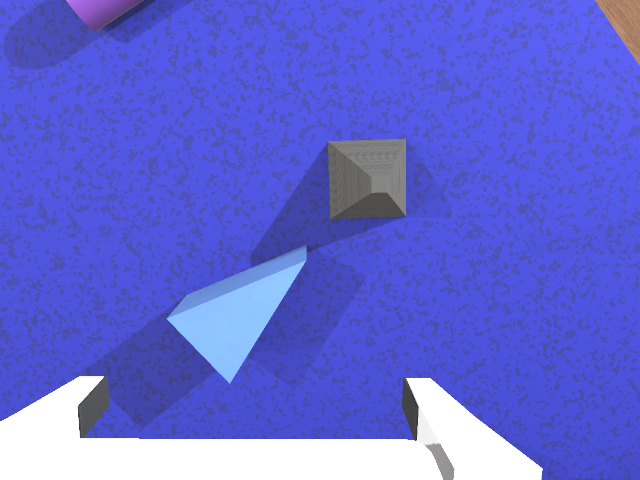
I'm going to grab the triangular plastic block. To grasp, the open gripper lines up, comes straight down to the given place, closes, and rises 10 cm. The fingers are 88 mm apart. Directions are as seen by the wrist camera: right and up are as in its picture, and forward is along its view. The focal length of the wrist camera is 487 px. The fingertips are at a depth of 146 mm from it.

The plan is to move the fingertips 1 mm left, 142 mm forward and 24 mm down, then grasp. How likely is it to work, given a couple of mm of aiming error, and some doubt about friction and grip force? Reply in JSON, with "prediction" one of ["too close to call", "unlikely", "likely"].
{"prediction": "too close to call"}

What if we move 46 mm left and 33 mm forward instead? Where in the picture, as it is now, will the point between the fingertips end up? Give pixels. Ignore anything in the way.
(144, 363)

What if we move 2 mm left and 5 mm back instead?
(246, 396)

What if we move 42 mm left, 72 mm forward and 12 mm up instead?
(183, 315)

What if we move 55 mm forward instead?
(274, 349)
